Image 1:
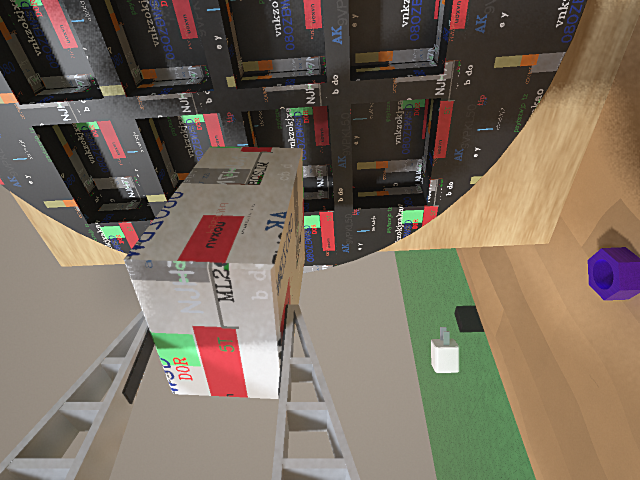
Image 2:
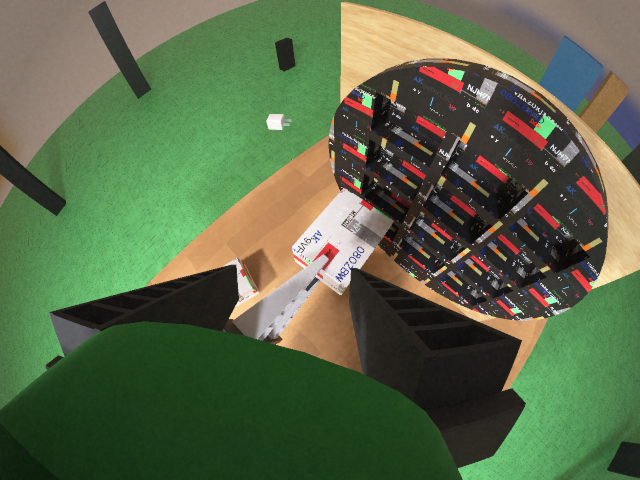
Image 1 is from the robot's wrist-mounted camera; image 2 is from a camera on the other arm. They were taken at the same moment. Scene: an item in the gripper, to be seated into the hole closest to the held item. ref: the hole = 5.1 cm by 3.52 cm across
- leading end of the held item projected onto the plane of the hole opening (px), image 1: (270, 170)

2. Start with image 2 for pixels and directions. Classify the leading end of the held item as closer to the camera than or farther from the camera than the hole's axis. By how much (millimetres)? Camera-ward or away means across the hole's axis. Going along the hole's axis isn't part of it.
closer, 9 mm

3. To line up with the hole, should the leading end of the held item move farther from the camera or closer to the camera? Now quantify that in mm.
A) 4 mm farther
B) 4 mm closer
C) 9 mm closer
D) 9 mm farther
D

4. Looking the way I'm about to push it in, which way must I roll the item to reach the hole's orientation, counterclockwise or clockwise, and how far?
Counterclockwise, 4.2°.

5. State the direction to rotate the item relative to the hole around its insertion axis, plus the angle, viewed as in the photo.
counterclockwise, 4.2°
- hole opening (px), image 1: (292, 165)
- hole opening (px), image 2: (383, 199)
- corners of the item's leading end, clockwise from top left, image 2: (345, 187), (393, 220), (383, 235), (341, 206)
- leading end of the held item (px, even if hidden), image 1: (262, 205)
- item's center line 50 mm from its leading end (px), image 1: (231, 293)

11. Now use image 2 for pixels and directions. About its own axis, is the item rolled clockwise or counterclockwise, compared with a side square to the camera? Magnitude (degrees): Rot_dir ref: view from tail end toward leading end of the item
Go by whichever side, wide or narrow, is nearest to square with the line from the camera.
counterclockwise, 8.1°
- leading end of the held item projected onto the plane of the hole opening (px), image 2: (384, 192)
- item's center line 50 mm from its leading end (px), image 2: (330, 256)
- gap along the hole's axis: 28 mm
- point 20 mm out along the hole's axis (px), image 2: (371, 213)
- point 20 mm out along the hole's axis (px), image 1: (288, 189)
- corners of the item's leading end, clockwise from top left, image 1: (213, 147), (300, 149), (303, 255), (230, 252)
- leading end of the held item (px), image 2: (365, 212)

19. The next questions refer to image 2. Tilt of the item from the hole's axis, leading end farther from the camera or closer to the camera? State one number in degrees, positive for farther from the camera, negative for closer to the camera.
3.1

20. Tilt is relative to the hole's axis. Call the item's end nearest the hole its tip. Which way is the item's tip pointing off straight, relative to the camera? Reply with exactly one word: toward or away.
away
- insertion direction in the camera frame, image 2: [0.67, -0.70, 0.26]
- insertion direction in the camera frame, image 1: [0.01, -0.64, 0.77]

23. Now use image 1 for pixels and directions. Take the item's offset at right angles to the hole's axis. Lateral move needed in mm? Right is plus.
9 mm

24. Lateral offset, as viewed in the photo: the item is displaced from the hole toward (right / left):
Left
